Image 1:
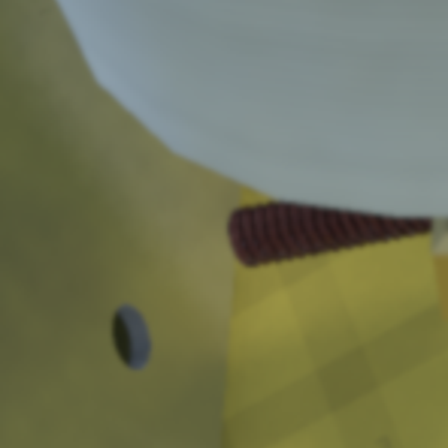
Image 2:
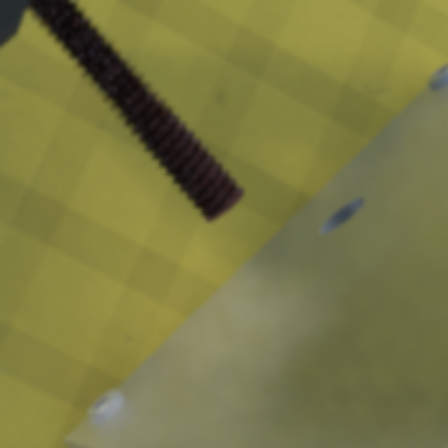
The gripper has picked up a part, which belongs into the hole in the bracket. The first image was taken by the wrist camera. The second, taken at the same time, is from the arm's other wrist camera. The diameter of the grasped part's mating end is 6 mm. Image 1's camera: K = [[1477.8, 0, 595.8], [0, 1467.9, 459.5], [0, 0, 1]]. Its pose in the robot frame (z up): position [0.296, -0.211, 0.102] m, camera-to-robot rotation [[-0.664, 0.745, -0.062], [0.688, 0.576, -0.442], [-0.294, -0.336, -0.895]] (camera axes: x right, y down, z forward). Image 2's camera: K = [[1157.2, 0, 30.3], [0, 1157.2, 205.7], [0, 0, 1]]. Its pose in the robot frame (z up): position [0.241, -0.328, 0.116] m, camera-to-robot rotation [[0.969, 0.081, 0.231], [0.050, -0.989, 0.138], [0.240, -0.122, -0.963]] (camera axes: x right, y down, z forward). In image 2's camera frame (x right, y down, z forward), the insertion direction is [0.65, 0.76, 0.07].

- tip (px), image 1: (242, 238)
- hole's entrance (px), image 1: (131, 337)
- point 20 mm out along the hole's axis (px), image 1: (326, 305)
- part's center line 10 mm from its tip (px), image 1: (337, 219)
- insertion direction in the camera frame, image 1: [-0.96, 0.12, 0.27]
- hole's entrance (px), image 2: (342, 215)
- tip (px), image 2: (226, 207)
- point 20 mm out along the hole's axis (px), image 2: (232, 84)
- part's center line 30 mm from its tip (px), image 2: (55, 9)
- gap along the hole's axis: 10 mm
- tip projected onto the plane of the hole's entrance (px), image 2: (280, 271)
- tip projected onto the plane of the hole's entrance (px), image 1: (151, 254)

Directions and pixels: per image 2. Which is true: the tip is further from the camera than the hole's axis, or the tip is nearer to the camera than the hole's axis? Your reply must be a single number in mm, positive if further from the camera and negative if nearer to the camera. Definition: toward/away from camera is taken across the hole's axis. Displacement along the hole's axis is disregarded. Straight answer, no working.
-2

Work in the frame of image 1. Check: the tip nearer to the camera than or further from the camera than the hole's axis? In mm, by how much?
further, 7 mm
